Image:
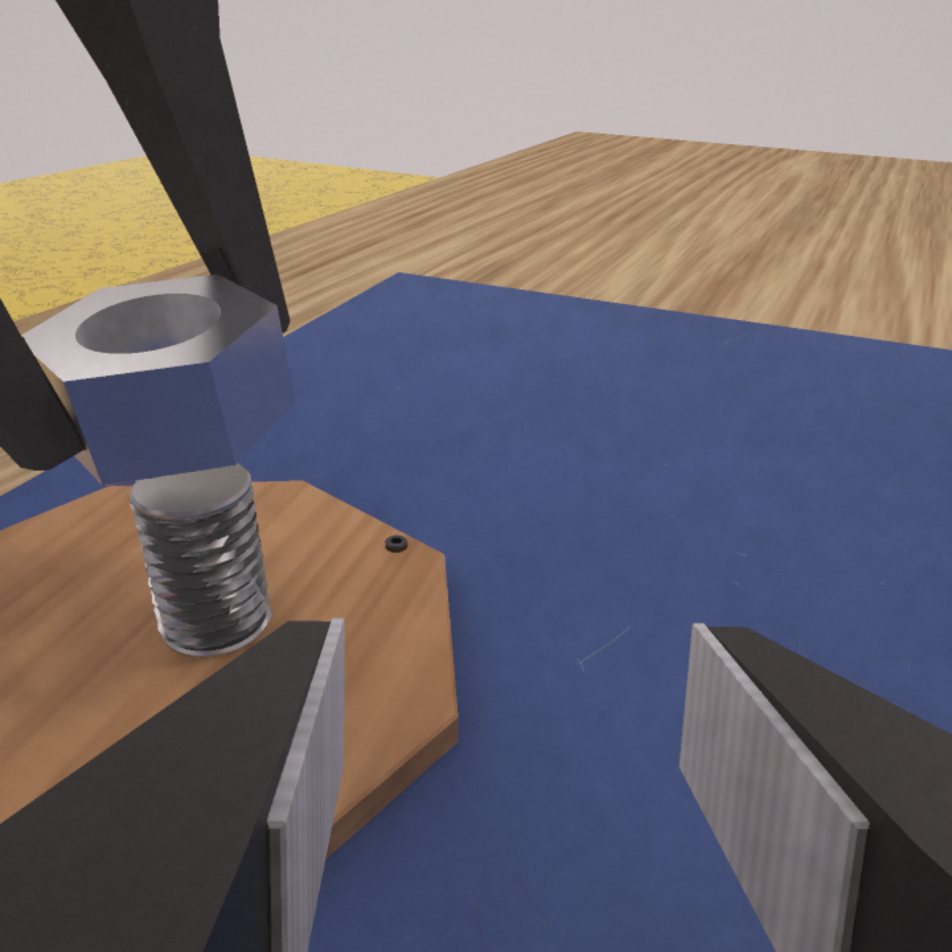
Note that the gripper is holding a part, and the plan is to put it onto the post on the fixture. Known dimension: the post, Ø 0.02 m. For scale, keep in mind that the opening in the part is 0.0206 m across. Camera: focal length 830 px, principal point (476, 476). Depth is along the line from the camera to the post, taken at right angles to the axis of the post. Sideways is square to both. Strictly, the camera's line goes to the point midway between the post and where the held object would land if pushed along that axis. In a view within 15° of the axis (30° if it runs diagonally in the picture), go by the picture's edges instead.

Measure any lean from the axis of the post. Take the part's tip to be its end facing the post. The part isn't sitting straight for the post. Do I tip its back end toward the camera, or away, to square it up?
Away

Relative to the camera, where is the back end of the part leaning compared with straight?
Toward the camera

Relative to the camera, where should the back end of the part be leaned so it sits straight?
Away from the camera

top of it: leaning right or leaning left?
left

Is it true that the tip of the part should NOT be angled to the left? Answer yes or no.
no

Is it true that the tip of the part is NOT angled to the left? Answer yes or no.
yes
